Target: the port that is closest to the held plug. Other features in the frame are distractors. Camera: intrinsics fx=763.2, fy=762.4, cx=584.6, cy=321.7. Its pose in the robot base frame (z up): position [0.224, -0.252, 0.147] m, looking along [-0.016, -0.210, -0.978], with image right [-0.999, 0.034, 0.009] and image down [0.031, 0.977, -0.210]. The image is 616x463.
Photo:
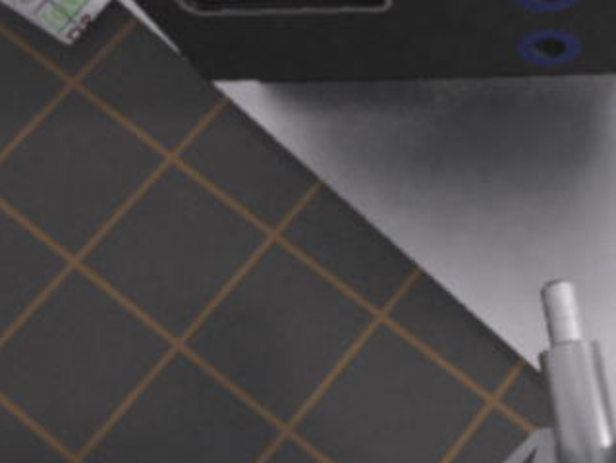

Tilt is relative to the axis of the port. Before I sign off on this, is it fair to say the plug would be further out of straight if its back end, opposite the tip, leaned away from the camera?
No
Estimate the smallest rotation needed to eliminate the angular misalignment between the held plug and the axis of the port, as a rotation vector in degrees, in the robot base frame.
[-4, 0, -9]
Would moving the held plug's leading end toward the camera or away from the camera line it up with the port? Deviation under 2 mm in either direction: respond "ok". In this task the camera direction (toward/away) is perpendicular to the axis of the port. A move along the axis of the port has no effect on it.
ok
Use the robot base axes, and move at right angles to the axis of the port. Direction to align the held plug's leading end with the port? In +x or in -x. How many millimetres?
0 mm
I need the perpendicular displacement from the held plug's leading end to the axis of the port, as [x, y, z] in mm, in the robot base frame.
[0.1, 0.0, 0.8]
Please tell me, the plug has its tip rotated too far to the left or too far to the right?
Too far to the left.
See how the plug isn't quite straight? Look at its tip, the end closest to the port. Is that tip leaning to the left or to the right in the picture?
Left
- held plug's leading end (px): [556, 284]
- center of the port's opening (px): [549, 48]
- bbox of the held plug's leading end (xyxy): [544, 279, 568, 288]
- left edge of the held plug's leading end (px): [544, 286]
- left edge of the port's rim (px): [531, 48]
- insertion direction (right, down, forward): [-0.03, -0.98, 0.21]
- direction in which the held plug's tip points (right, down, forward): [-0.20, -0.94, 0.27]
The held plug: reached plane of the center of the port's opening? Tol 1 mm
no
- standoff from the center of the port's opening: 41 mm
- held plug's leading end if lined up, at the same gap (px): [555, 282]
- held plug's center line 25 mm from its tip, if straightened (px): [560, 443]
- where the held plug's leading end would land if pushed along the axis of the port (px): [549, 50]
